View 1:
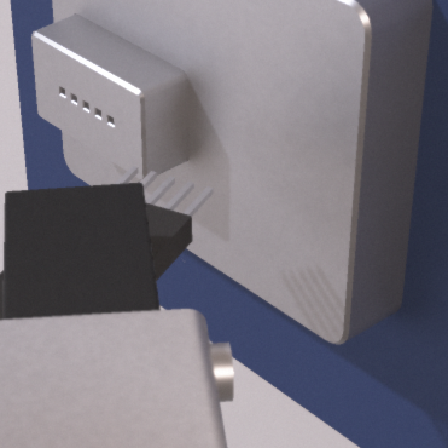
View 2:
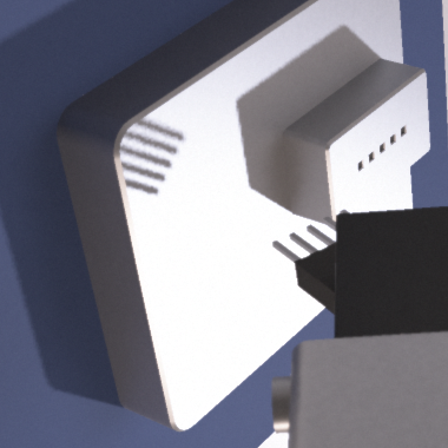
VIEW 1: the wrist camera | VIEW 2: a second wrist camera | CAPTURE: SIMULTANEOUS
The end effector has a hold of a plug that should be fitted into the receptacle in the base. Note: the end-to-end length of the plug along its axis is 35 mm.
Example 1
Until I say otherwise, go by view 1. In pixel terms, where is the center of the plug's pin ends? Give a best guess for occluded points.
x=172, y=179

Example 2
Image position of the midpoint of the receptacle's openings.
x=85, y=106

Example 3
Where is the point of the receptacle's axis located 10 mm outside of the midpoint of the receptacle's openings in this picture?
x=23, y=134

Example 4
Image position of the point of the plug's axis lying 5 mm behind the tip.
x=151, y=201

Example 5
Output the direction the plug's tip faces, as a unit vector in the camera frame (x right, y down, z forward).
[0.58, -0.58, 0.58]

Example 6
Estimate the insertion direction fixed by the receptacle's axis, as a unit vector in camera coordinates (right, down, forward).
[0.82, -0.42, 0.39]

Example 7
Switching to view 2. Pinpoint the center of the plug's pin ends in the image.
x=308, y=227

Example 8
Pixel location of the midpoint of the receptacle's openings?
x=382, y=148

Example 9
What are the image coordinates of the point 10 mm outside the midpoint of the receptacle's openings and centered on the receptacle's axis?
x=446, y=165

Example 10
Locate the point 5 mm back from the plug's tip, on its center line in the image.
x=331, y=243

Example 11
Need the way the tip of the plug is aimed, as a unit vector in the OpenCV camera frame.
[-0.54, -0.45, 0.71]

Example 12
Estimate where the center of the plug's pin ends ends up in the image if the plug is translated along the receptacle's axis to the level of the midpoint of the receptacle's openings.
x=290, y=221

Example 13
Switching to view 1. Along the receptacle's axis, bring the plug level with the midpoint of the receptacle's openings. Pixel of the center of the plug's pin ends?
x=190, y=170

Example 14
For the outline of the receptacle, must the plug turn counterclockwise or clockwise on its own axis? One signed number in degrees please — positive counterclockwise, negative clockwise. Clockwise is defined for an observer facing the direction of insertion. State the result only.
0

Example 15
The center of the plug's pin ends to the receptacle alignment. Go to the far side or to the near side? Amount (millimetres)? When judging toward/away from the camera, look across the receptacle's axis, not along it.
16 mm to the far side

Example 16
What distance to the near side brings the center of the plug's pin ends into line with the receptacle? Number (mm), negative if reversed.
-16

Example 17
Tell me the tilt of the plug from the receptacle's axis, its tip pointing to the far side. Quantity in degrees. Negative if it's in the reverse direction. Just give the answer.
15

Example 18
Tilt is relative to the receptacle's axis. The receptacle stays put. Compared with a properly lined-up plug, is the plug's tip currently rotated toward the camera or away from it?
The tip is rotated 15° away from the camera.

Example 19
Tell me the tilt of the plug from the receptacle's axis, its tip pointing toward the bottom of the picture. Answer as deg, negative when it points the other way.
-14

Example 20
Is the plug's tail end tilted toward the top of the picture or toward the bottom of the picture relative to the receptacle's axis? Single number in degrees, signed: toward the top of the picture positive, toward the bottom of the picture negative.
-14
